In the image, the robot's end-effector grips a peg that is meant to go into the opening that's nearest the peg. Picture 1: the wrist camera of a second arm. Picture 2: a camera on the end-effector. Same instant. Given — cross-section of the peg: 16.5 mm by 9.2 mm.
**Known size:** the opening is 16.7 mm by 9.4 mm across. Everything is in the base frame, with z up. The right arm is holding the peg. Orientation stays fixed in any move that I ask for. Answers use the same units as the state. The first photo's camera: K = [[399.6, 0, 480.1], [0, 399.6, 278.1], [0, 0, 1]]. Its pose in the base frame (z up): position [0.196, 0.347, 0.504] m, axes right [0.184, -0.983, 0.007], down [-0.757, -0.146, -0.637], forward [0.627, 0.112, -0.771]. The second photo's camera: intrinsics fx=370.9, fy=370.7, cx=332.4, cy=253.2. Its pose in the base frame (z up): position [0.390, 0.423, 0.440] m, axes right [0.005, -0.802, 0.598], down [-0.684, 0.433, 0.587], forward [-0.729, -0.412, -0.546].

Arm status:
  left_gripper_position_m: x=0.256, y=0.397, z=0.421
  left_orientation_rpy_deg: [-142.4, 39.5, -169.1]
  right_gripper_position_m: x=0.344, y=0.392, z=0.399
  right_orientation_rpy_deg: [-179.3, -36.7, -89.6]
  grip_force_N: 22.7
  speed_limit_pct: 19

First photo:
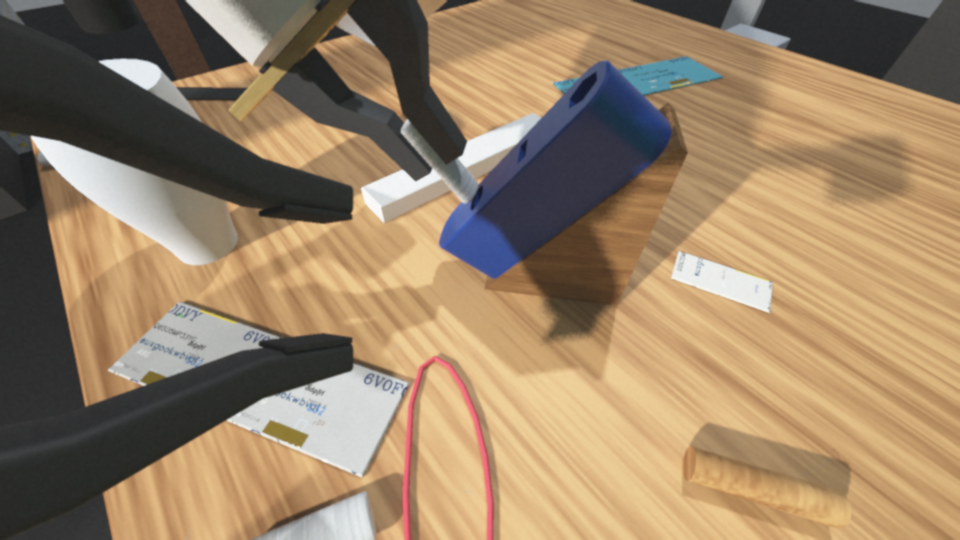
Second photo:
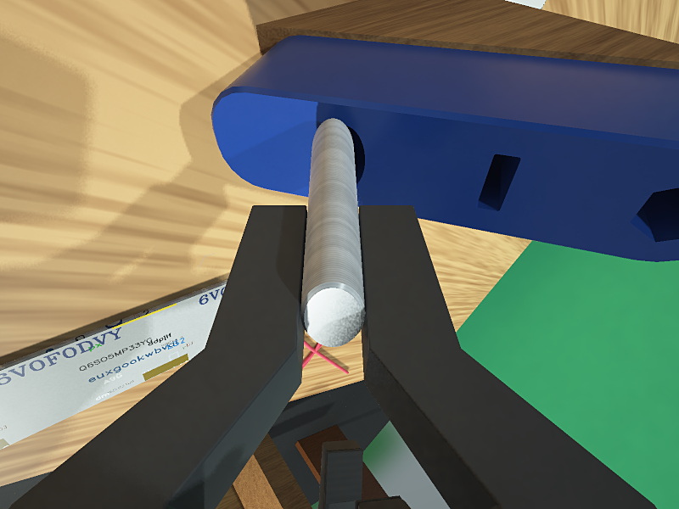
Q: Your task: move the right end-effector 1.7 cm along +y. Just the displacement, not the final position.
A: x=0.000, y=0.017, z=0.000
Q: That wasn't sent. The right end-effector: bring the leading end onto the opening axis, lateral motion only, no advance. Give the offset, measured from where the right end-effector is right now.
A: x=-0.003, y=-0.001, z=0.002
